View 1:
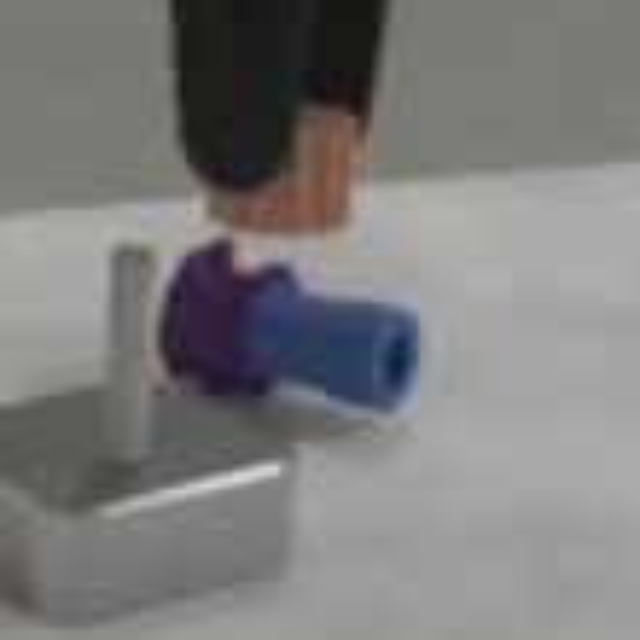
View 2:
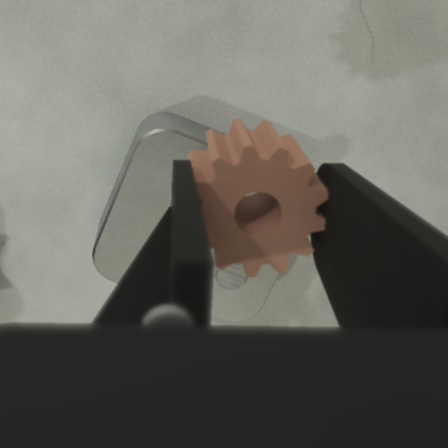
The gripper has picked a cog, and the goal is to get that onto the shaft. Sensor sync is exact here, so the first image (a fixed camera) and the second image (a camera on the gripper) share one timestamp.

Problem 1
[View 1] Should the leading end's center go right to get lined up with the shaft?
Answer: No
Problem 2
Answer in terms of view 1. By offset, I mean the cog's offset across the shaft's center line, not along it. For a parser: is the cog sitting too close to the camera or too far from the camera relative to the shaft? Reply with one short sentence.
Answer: It is too close to the camera.
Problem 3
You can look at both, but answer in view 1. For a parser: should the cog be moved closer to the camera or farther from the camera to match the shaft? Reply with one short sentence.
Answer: It should be moved farther from the camera.
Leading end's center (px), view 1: (278, 218)
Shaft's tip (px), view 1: (134, 248)
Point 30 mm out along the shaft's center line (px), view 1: (140, 89)
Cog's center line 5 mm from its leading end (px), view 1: (279, 191)
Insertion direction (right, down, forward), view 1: [-0.04, 0.98, 0.17]
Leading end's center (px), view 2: (245, 177)
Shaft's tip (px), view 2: (231, 276)
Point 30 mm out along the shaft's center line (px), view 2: (248, 353)
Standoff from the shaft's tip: 11 mm
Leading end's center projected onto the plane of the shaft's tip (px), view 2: (238, 159)
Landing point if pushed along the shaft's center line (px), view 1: (275, 280)
